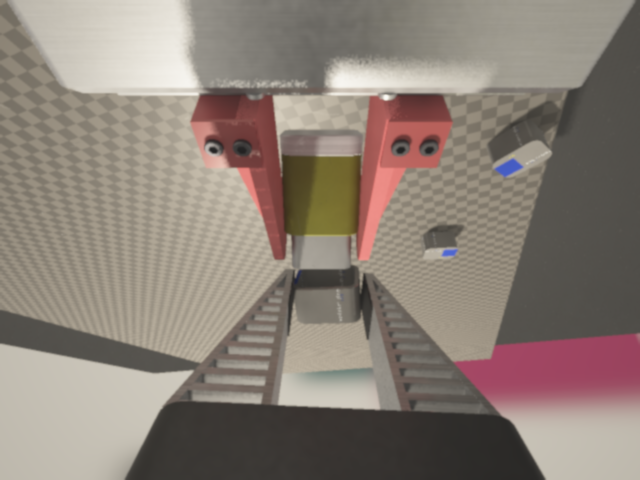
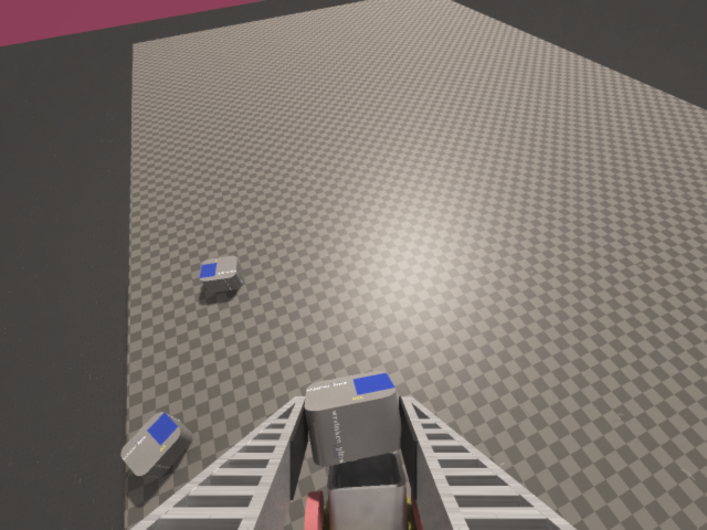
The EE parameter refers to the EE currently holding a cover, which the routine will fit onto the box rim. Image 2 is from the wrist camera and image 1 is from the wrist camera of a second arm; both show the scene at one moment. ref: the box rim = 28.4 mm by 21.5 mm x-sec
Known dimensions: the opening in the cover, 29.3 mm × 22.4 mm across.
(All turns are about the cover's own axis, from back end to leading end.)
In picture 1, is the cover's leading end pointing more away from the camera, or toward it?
toward
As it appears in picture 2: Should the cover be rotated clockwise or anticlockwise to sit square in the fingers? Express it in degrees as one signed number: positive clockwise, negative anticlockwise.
6
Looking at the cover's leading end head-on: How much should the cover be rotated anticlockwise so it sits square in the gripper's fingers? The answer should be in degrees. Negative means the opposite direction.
6
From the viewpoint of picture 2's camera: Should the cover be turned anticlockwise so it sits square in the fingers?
no
